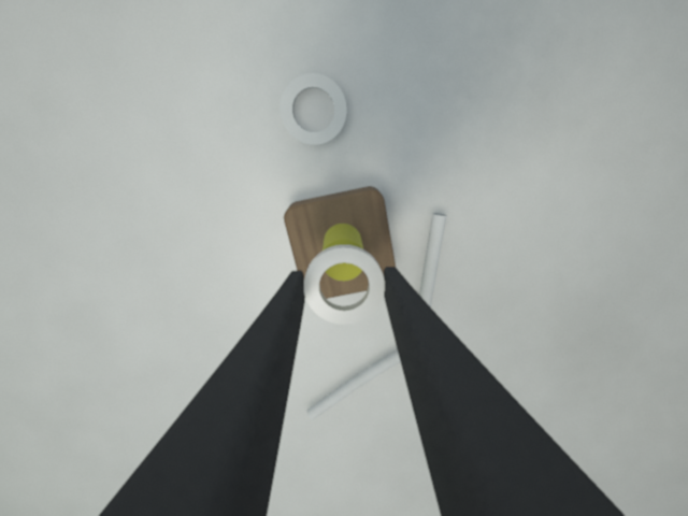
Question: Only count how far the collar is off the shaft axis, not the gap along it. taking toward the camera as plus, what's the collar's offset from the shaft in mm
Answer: -5 mm
